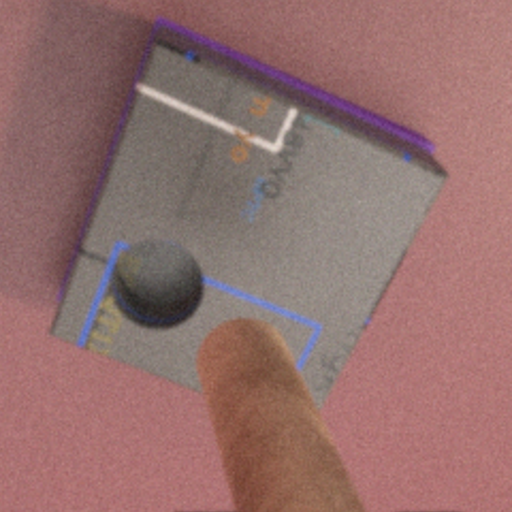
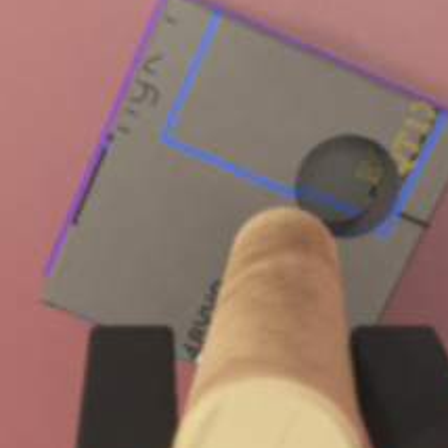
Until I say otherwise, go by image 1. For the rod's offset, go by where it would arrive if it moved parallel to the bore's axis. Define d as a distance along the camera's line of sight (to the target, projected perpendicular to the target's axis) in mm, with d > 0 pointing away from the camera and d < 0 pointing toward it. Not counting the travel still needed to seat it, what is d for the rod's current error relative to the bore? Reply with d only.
-5

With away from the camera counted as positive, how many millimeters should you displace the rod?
5 mm

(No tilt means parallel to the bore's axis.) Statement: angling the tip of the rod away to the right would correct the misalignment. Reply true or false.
true

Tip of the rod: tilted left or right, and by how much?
Left by 7.9°

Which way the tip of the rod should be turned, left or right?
It should be turned to the right.

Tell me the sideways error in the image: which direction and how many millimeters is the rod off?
Right, 18 mm

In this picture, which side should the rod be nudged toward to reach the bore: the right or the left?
It should be nudged toward the left.

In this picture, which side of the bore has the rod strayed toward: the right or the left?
It has strayed toward the right.
